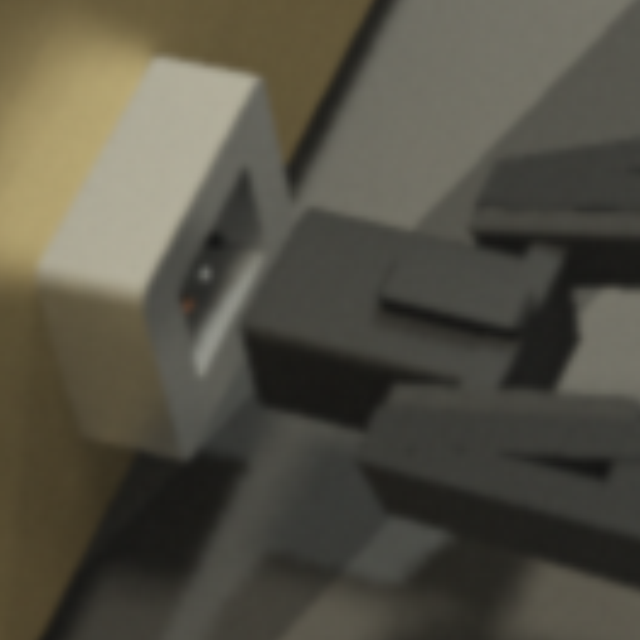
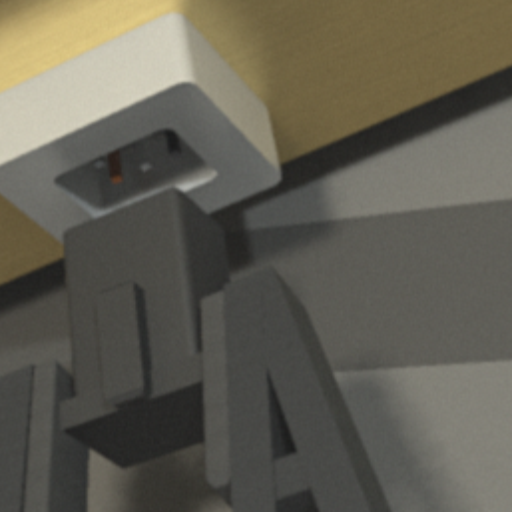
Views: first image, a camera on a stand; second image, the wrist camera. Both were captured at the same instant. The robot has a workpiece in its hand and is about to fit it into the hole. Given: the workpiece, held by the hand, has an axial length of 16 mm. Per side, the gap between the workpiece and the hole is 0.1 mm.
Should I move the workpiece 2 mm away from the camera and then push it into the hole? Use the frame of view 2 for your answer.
No. That move goes the wrong way. Move the workpiece 2 mm toward the camera. Then guide it straight in.
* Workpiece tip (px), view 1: (281, 305)
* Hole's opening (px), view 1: (223, 269)
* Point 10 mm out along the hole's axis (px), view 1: (389, 304)
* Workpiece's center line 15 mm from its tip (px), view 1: (528, 366)
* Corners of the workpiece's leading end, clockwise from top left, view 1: (306, 200), (325, 284), (256, 411), (235, 327)
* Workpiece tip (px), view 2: (143, 229)
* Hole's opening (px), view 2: (135, 177)
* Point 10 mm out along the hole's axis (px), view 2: (152, 294)
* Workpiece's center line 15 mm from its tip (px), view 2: (163, 418)
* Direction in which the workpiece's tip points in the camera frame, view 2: [-0.09, -0.81, 0.58]
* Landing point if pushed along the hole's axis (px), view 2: (137, 189)
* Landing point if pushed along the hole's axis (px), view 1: (223, 293)
